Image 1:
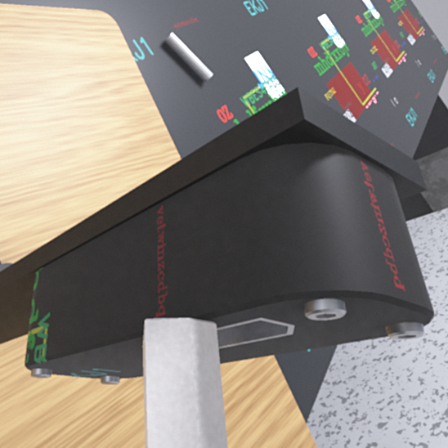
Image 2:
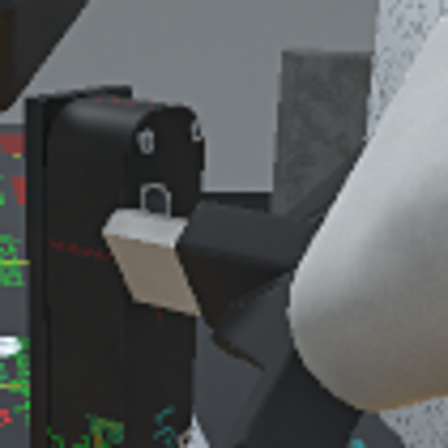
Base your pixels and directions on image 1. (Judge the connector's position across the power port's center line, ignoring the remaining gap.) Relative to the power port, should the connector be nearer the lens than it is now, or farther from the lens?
Farther
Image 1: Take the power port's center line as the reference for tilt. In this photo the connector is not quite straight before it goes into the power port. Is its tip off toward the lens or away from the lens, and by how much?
Toward the lens, 2°
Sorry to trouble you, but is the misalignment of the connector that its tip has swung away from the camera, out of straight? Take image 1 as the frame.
No
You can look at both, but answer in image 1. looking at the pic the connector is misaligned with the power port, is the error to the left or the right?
to the left
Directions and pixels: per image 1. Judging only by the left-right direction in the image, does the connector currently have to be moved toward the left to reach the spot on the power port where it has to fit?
No
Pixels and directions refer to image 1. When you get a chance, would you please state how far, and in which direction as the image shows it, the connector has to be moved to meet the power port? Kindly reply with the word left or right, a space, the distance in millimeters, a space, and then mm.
right 7.3 mm
